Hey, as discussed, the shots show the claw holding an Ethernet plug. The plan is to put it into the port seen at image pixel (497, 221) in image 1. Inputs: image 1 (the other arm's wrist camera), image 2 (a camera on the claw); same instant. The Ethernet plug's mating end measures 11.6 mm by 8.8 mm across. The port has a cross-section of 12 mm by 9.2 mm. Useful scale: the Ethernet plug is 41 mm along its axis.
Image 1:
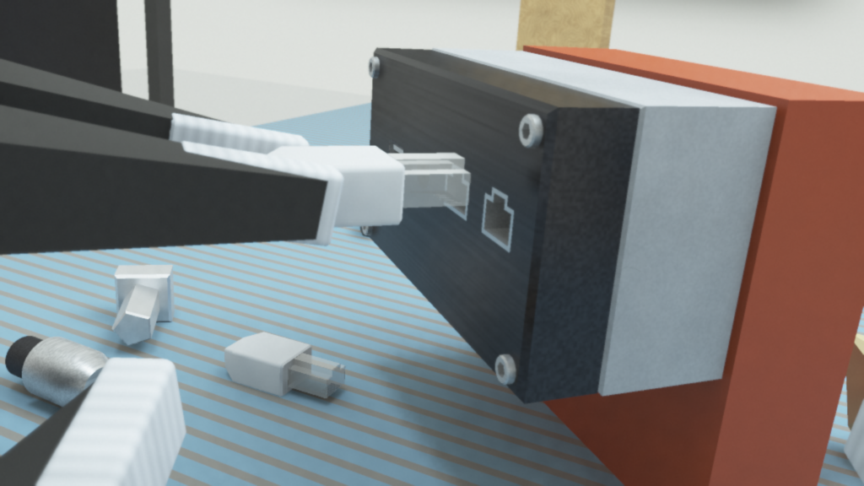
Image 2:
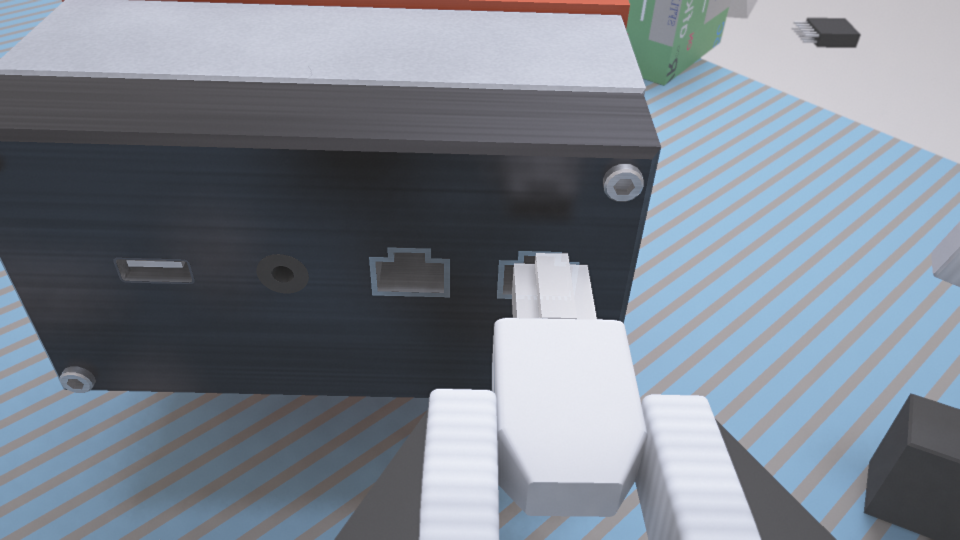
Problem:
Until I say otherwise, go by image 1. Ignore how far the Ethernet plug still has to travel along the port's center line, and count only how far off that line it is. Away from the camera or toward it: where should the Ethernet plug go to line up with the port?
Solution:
Away from it
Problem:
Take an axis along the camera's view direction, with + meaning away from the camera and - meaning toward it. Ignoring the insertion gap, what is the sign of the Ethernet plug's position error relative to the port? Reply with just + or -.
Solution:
-
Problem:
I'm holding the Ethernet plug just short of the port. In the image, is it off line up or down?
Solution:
up
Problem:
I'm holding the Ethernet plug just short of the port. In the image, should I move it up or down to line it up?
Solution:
down
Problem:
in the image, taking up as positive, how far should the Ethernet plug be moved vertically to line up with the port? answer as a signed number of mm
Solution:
-9 mm
